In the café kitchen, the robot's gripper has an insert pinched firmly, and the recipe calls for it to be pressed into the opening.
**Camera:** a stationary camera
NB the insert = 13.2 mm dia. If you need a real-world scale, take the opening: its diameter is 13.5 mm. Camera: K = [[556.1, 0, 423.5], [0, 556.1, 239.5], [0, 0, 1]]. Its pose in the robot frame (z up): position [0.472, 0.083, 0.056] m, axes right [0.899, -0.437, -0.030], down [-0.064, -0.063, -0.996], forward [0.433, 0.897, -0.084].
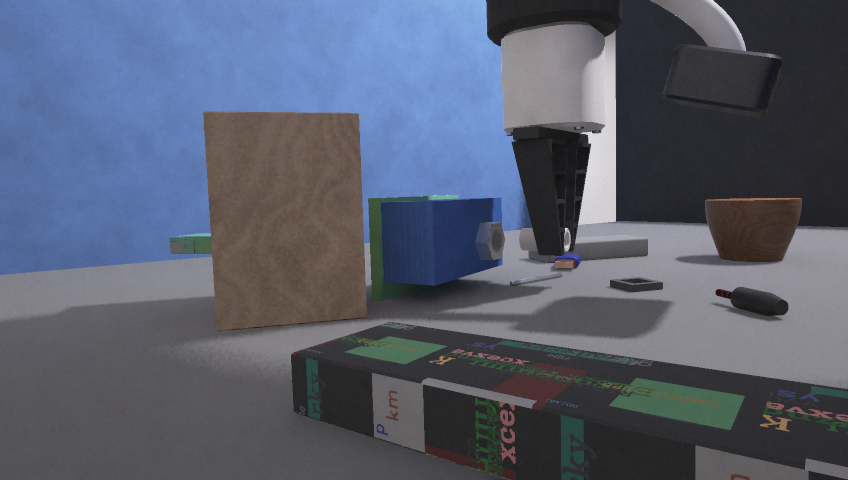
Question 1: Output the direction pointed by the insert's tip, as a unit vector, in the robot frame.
[-0.53, 0.85, 0.00]
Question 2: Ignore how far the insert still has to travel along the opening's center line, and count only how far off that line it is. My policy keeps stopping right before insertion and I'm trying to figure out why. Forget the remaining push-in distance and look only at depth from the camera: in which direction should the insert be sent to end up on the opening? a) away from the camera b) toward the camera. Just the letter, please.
b
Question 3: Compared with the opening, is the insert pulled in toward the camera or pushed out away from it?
Pushed out
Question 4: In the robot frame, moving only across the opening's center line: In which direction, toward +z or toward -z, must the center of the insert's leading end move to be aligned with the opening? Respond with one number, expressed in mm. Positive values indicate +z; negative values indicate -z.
-0.3
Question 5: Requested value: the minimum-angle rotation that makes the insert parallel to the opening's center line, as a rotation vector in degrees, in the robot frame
[0, 0, 0]
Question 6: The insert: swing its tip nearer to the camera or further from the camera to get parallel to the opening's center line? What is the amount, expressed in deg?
0 deg
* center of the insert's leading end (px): [523, 239]
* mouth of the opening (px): [496, 240]
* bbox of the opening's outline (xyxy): [492, 229, 501, 252]
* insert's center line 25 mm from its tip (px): [566, 239]
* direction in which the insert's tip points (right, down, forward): [-0.85, -0.02, 0.53]
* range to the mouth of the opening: 32.1 cm
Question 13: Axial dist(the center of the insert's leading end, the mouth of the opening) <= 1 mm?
no
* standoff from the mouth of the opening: 11.7 mm
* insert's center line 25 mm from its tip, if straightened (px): [566, 239]
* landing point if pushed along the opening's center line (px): [504, 238]
